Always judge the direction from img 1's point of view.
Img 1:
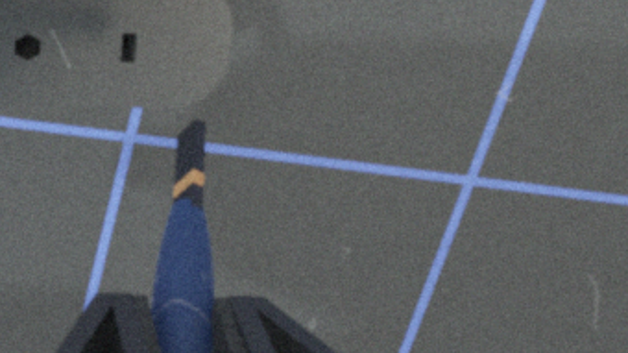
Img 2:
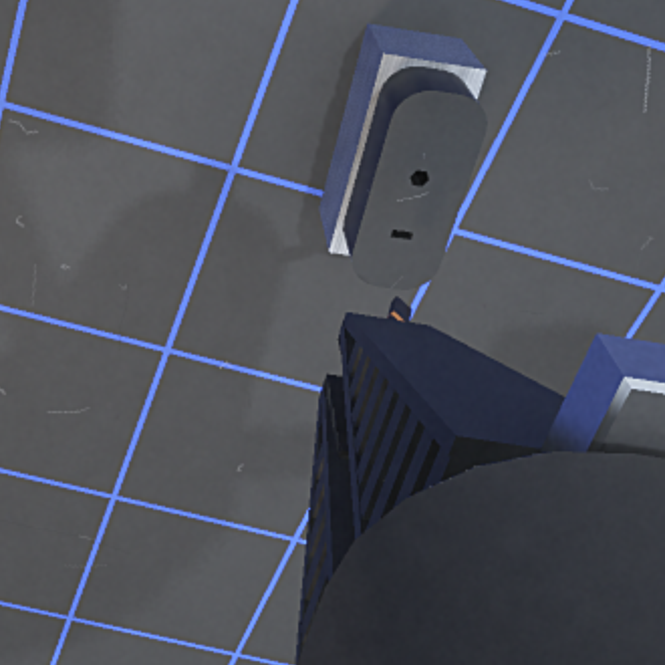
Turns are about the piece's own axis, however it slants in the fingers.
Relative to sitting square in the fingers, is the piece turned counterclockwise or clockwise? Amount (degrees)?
25 degrees clockwise
